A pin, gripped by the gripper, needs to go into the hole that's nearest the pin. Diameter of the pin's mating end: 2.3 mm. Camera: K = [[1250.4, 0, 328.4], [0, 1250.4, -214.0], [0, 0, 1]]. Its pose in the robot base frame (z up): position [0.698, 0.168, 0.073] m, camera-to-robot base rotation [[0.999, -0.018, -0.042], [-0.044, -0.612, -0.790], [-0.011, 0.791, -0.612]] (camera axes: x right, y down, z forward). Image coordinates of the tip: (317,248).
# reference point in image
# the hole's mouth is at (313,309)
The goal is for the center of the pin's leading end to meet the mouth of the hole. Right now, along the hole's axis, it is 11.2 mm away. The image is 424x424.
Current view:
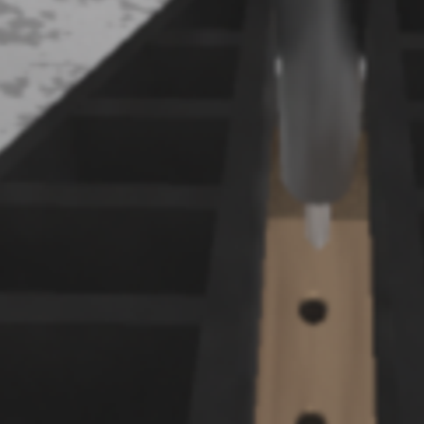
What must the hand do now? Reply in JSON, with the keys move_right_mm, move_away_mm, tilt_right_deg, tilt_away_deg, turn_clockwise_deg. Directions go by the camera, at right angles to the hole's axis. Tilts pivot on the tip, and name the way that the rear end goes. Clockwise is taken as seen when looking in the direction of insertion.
{"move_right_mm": 0.2, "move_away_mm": -3.4, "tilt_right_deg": 2, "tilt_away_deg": -5, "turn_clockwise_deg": 0}
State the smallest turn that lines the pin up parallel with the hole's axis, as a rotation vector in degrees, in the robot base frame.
[5, 0, -1]
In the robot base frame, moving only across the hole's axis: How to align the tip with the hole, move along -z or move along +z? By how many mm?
+z, 3.4 mm
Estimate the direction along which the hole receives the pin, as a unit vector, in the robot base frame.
[-0.08, -1.00, 0.00]
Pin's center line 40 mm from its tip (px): (320,63)
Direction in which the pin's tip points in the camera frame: [-0.01, 0.68, 0.74]
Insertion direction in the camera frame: [-0.04, 0.61, 0.79]
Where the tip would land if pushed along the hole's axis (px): (314,279)
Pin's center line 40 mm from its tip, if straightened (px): (331,99)
